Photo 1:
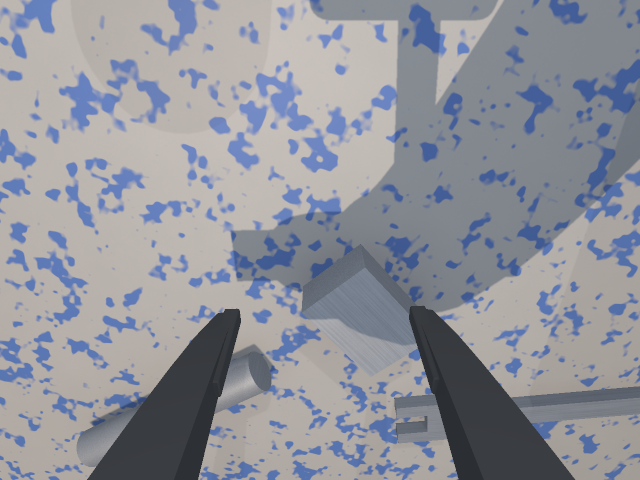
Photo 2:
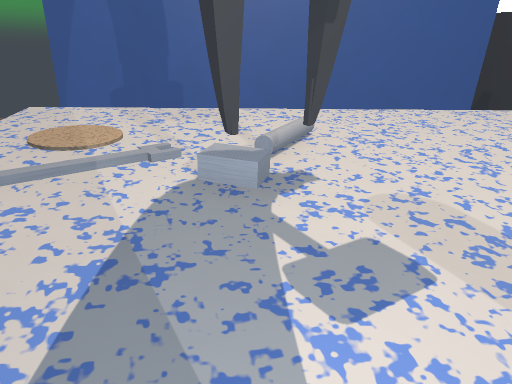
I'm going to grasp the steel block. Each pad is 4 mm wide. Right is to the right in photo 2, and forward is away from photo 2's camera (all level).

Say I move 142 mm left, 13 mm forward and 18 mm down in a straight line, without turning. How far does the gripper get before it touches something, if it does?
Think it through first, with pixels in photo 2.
Path of the gripper's tip: (272, 129) to (109, 139)
Height above the table: 48 mm to 30 mm
Nothing is in the way.
Answer: All the way
